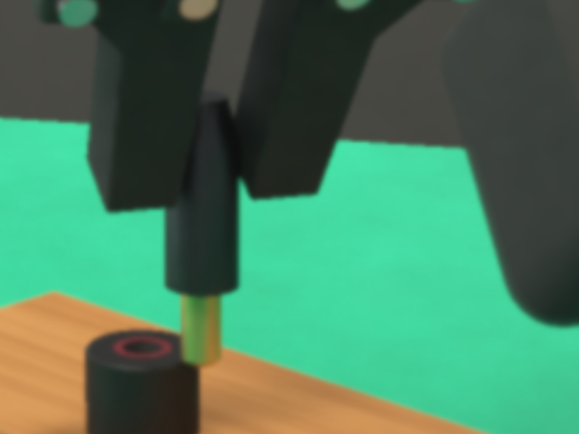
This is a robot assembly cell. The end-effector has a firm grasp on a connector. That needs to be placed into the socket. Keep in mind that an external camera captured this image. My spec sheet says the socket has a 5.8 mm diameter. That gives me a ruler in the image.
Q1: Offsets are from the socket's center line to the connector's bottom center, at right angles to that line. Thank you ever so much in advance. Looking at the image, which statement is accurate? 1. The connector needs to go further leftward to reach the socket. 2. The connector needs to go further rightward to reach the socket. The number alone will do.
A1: 1
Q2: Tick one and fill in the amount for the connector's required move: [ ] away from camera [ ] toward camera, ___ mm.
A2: Away from camera, 6.0 mm
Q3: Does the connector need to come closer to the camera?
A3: No.
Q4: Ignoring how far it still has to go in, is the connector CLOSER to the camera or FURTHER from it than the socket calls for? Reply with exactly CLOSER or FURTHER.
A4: CLOSER
